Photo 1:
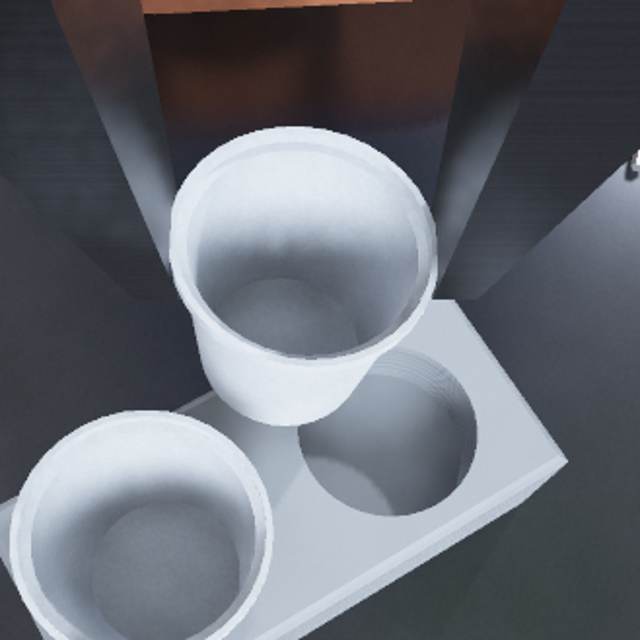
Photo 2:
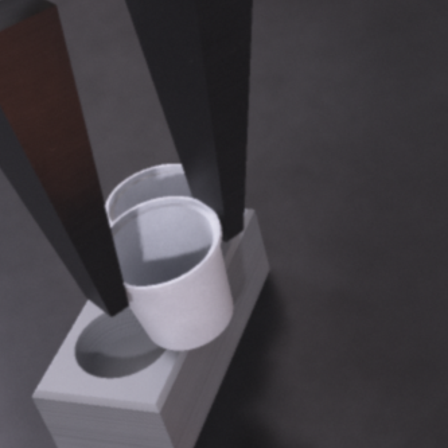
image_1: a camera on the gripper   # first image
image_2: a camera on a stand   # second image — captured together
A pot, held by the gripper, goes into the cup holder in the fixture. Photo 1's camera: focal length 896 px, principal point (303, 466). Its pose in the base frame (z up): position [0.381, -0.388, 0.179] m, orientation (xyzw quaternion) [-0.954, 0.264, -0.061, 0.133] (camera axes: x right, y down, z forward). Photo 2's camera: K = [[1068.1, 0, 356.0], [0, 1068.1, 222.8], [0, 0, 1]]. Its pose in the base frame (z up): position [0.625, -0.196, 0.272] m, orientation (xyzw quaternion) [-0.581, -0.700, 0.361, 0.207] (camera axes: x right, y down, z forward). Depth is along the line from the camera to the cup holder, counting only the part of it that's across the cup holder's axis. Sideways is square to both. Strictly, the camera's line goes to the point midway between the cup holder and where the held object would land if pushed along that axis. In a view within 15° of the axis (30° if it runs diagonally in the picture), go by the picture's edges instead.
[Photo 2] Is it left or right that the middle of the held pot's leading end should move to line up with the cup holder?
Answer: left

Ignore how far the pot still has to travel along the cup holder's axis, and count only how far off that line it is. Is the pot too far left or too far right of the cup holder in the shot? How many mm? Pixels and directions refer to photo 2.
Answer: Right, 22.0 mm

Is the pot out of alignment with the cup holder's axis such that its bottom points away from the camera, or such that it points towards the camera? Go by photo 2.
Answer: away

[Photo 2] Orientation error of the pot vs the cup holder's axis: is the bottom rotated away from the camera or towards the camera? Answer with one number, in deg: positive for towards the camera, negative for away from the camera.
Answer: -3
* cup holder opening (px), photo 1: (387, 428)
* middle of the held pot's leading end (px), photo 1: (282, 348)
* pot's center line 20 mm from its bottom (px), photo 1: (294, 292)
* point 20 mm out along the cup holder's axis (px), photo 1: (405, 385)
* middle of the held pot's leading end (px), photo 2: (189, 314)
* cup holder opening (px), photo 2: (123, 340)
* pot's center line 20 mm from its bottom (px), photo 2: (171, 272)
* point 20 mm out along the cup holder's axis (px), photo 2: (105, 296)
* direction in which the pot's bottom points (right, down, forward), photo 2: [0.16, 0.70, 0.70]
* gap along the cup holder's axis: 0.0045 m
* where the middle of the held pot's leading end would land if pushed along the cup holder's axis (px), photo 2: (192, 324)
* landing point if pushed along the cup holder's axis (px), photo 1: (281, 359)

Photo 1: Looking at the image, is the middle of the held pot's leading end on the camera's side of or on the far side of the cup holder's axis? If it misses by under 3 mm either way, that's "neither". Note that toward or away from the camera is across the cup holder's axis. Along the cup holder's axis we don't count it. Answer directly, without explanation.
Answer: far side
